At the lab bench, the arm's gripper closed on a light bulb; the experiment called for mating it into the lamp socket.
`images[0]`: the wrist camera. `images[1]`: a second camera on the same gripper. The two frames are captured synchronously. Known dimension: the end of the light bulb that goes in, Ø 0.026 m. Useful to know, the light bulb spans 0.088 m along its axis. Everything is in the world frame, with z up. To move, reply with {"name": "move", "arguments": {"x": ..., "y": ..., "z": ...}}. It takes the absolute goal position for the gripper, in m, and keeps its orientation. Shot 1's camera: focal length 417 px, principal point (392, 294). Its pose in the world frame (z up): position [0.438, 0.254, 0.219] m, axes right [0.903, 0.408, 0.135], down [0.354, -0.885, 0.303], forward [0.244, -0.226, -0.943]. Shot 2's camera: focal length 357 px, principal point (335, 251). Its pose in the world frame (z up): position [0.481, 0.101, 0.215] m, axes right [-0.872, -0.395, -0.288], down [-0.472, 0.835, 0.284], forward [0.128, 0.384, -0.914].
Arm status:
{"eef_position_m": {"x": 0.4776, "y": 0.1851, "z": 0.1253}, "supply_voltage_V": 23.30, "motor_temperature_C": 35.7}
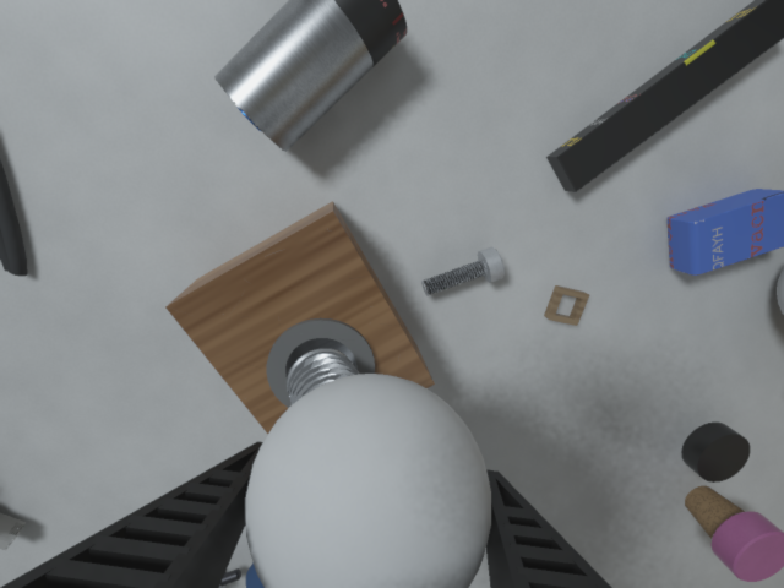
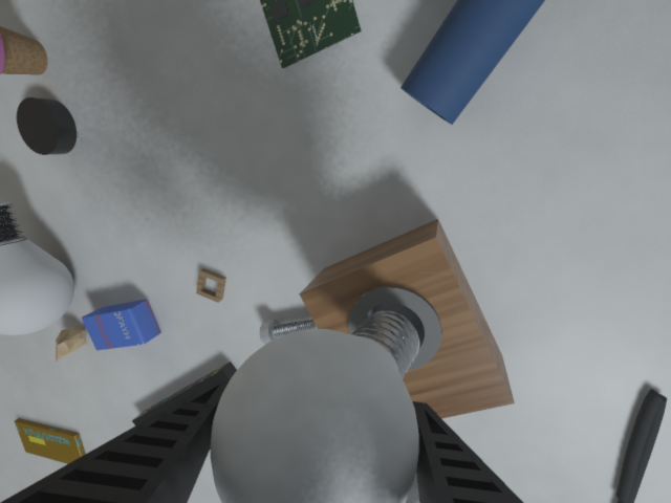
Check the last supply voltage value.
23.30 V
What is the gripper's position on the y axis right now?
0.1851 m
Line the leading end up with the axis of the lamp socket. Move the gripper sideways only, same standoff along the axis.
{"name": "move", "arguments": {"x": 0.4775, "y": 0.1853, "z": 0.1253}}
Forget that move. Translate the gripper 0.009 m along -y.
{"name": "move", "arguments": {"x": 0.4776, "y": 0.1761, "z": 0.1253}}
